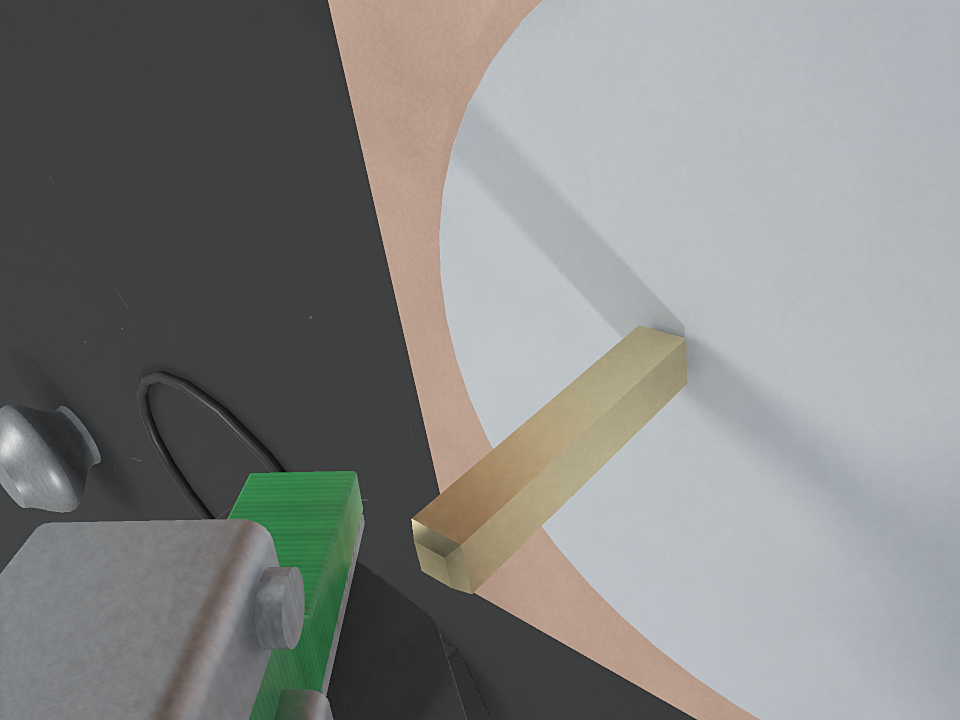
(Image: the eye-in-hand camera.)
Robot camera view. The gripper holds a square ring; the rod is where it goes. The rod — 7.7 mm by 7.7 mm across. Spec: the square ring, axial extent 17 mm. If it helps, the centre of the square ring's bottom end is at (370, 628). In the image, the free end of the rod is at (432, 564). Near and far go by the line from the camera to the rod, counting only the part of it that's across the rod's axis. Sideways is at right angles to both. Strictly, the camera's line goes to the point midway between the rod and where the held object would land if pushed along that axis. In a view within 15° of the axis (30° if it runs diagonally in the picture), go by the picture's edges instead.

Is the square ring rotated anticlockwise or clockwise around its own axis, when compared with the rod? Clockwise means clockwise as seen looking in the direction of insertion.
clockwise

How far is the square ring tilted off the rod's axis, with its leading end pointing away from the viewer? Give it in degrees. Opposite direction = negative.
-5

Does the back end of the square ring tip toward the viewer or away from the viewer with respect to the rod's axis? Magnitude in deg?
away, 5°

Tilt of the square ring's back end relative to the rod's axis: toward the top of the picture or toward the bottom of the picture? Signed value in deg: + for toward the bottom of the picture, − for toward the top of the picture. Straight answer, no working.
0

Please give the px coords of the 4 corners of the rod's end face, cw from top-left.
(414, 541), (444, 557), (451, 587), (421, 570)

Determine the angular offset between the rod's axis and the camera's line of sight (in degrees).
65°

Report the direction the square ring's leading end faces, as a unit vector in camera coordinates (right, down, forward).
[0.68, -0.53, 0.51]

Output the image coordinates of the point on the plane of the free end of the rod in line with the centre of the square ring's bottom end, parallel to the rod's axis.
(436, 568)

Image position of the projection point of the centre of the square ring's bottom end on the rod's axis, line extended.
(366, 624)

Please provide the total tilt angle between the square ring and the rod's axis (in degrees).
5°
